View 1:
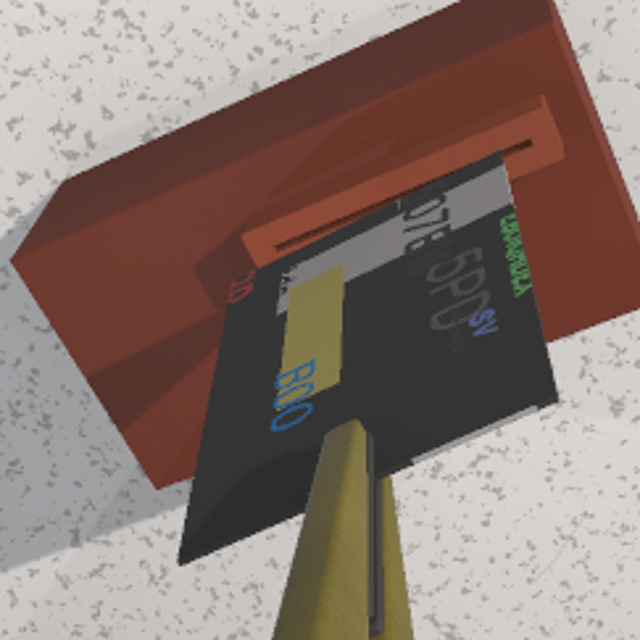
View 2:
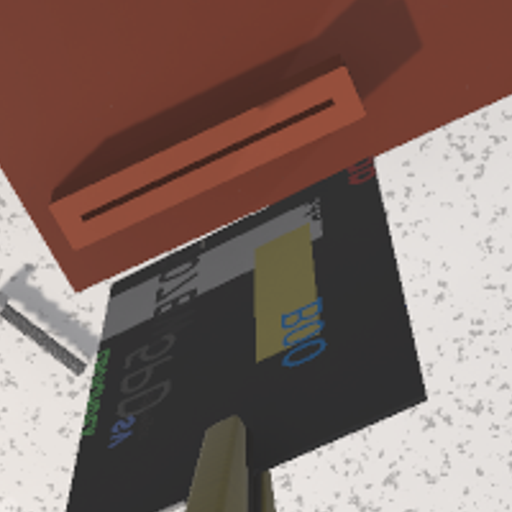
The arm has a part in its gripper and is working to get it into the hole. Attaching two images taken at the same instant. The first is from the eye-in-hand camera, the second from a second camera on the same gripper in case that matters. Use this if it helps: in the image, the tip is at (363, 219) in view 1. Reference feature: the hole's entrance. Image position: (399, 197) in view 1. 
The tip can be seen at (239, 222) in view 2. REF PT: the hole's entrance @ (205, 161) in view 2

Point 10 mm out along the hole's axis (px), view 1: (397, 217)
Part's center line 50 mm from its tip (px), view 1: (362, 350)
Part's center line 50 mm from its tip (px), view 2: (237, 350)
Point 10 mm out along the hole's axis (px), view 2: (206, 180)
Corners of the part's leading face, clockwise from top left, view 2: (118, 279), (364, 158), (366, 162), (120, 283)
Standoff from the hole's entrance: 0.0210 m
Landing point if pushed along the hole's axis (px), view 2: (234, 180)
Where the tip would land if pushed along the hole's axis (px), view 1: (369, 176)
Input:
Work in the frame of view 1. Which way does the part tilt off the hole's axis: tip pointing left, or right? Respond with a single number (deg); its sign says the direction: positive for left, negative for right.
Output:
3
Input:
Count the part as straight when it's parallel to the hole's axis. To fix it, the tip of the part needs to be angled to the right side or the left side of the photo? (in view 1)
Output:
It needs to be angled to the right side.
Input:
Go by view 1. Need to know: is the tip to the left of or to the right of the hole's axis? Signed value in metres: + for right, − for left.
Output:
-0.0061
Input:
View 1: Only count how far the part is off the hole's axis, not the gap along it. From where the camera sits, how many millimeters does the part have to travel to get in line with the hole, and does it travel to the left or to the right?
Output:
6.1 mm, to the right
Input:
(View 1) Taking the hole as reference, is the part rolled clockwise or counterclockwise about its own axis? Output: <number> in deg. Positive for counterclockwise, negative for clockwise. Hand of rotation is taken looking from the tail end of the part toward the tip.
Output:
3
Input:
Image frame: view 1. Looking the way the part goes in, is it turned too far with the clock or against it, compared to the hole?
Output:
Against it
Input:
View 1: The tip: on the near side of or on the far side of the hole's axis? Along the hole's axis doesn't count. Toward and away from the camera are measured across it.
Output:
Near side
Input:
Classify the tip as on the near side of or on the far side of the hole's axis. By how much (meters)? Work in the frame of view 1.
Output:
Near side, 0.0035 m
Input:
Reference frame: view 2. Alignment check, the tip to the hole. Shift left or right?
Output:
Left
